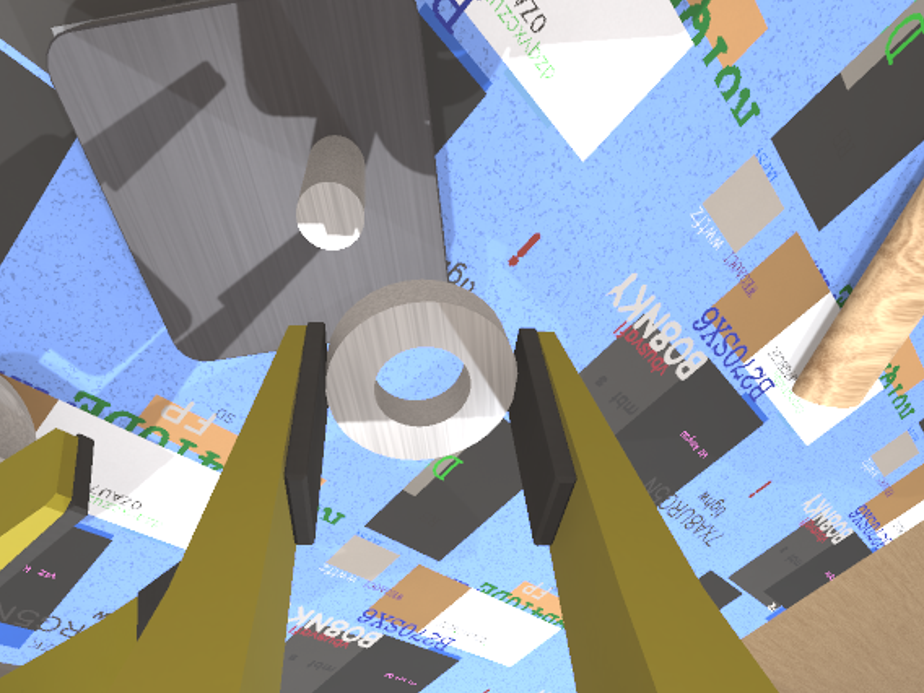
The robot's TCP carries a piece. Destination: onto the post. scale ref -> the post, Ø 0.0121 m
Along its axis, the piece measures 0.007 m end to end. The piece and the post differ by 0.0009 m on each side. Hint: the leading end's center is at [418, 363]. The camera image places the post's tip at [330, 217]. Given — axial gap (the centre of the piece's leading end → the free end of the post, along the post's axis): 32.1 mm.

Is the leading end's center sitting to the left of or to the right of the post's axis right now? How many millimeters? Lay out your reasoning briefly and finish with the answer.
Leading end at [418, 363], post at [330, 217]
Gap along the axis ≈ 32.1 mm
Pushed straight on, it lands at [407, 269]
Its miss has a component of 76.2 px right
Scale that way ≈ 5.47 px/mm
Offset = 76.2 / 5.47 = 13.9 mm
So: right, 13.9 mm
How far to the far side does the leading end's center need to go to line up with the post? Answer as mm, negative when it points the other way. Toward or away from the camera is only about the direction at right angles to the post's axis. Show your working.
Leading end at [418, 363], post at [330, 217]
Gap along the axis ≈ 32.1 mm
Pushed straight on, it lands at [407, 269]
Its miss has a component of 51.4 px to the far side
Scale that way ≈ 5.3 px/mm
Offset = 51.4 / 5.3 = 9.7 mm
So: -9.7
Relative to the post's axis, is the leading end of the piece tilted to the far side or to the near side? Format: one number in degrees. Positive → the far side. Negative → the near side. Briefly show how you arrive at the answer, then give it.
If it were straight, the piece would be seen about 33° from end-on
It's seen about 34° from end-on
Its rear end leans 34 - 33 = 1° to the far side, so its leading end points to the near side
So: -1
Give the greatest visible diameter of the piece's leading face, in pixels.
182 px
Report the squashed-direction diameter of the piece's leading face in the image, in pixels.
152 px
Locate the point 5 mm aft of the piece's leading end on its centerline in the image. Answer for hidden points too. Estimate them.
[421, 382]
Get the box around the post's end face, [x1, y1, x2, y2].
[296, 181, 364, 249]
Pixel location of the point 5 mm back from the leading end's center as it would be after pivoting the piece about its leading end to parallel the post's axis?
[420, 382]
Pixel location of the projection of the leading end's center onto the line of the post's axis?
[320, 303]
